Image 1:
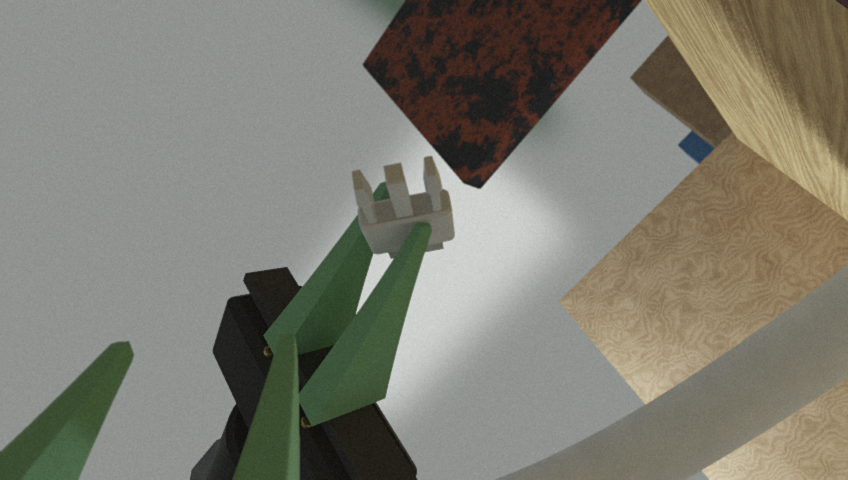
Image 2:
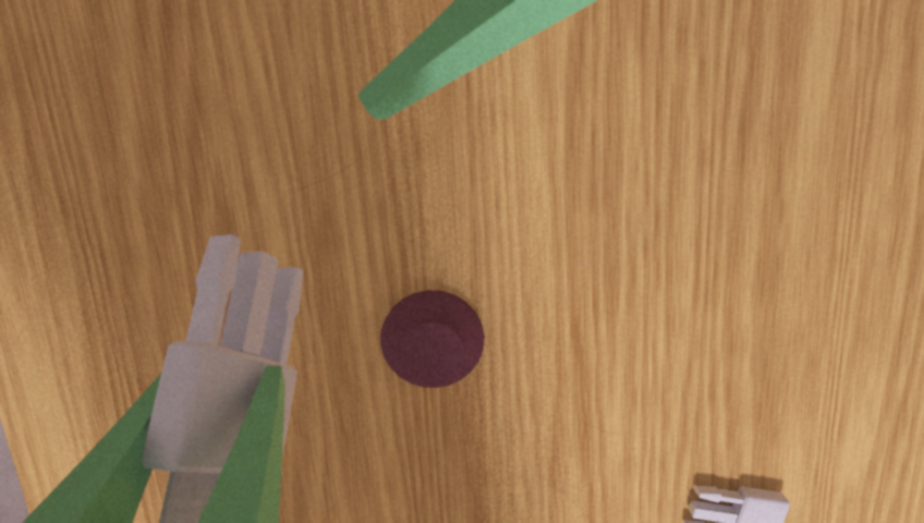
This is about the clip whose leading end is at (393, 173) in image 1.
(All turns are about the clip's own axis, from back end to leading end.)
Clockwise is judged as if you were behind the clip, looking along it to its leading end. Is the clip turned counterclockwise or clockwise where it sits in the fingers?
counterclockwise
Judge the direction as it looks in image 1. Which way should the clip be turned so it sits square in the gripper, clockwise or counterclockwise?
counterclockwise
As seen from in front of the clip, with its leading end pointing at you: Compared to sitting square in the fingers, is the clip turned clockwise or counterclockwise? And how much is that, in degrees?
25.4 degrees clockwise
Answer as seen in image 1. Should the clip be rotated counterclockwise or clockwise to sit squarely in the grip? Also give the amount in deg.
25.4 degrees counterclockwise
